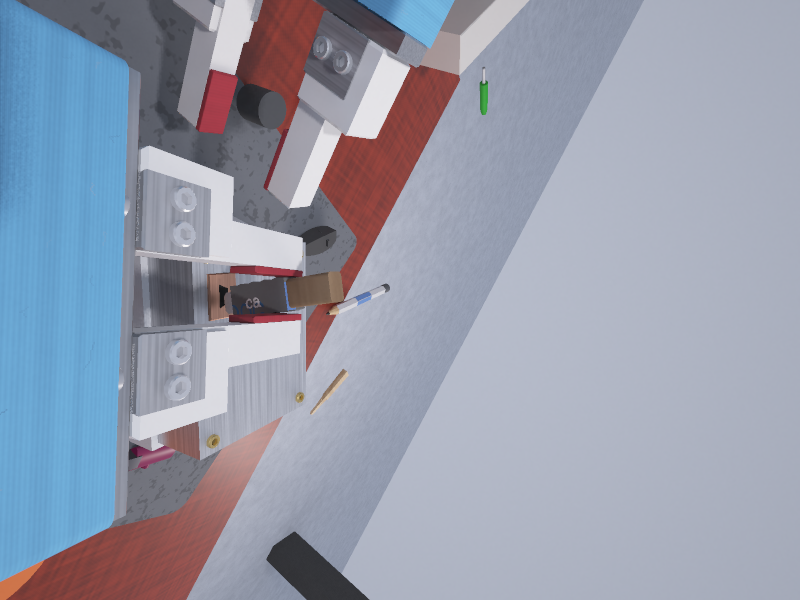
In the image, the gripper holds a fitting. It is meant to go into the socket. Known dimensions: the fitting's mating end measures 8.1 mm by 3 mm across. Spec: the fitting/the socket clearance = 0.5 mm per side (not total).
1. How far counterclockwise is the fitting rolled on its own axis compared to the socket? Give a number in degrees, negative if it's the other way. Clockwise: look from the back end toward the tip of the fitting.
-3
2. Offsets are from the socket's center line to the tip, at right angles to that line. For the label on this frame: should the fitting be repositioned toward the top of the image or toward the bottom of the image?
Top
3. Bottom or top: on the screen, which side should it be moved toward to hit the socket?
top
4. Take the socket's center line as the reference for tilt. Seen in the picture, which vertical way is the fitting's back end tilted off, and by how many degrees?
Up, 11°
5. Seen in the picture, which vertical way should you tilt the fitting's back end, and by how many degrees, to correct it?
Down, 11°
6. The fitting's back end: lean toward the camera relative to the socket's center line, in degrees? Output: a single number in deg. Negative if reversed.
4
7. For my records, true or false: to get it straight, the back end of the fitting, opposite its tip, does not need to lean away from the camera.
False
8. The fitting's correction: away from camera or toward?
Away from the camera.
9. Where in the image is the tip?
(226,303)
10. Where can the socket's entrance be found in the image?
(223,296)
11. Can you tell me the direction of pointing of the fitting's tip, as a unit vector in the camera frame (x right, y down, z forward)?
[-0.87, 0.12, 0.48]
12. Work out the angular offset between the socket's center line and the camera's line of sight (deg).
39
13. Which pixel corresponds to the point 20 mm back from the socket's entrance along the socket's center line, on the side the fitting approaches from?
(260,301)
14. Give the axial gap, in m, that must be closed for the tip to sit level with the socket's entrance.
0.0036 m
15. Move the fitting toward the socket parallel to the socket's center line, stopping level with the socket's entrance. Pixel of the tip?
(220,302)
